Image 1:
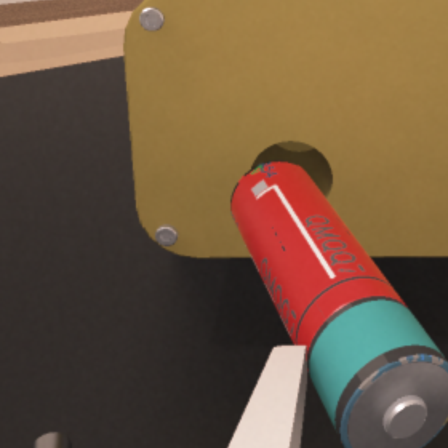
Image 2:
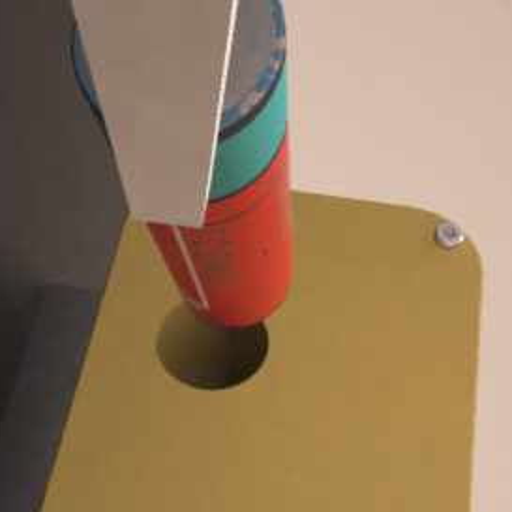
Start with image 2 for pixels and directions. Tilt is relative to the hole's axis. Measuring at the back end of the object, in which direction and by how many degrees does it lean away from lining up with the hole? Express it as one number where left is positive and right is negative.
+6°
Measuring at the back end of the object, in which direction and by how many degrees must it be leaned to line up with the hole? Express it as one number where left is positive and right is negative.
-6°
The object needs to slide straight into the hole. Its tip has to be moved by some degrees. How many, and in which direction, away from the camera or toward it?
20 degrees, toward the camera.
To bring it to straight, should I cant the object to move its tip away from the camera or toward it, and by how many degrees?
Tip toward the camera, 20°
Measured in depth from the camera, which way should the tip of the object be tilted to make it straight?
Toward the camera
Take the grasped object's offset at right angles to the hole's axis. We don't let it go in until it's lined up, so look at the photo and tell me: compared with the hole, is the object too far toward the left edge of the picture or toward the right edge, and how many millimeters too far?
Toward the right edge, 2.6 mm
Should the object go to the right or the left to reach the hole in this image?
The left
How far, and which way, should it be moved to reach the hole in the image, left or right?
2.6 mm left
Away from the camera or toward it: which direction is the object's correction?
Toward the camera.
